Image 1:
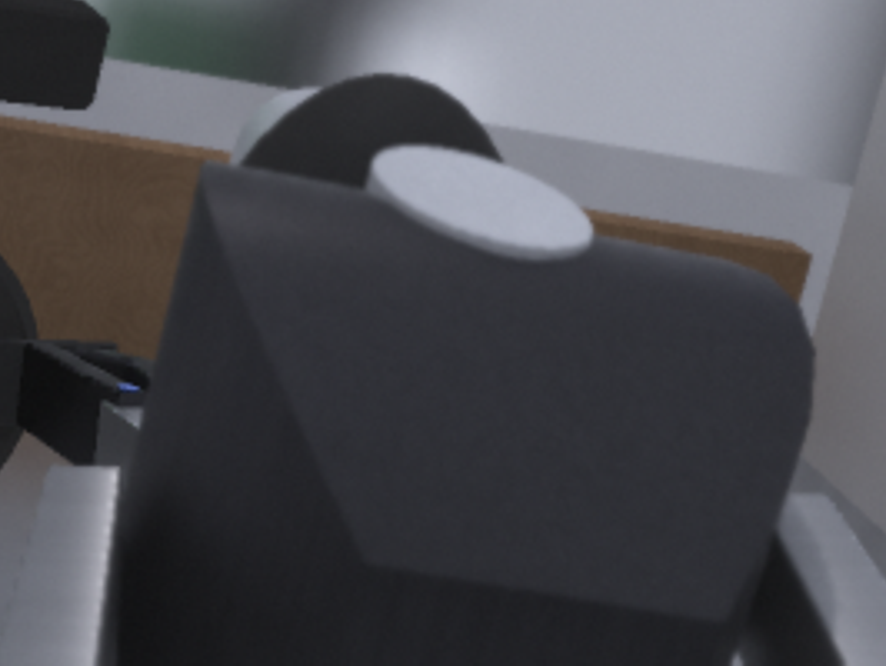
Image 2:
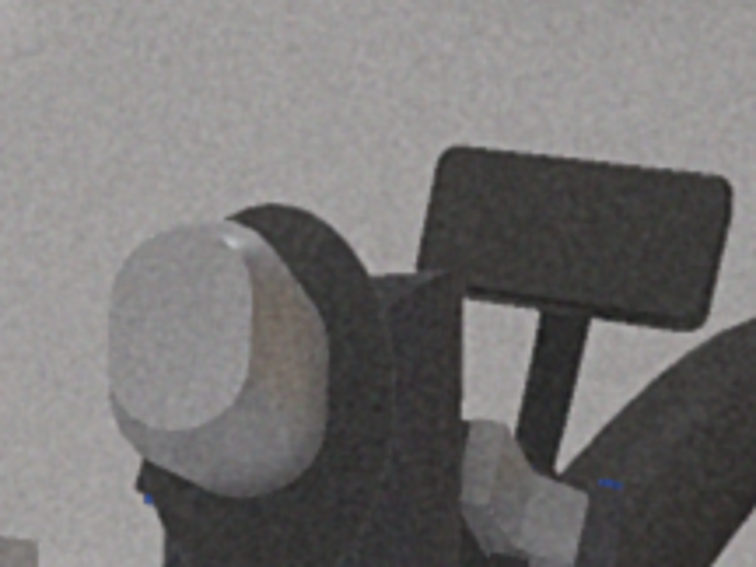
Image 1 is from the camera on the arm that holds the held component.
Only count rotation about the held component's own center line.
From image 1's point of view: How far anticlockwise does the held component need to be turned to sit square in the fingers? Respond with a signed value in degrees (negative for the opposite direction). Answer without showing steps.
11.3

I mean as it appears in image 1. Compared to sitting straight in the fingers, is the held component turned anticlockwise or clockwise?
Clockwise
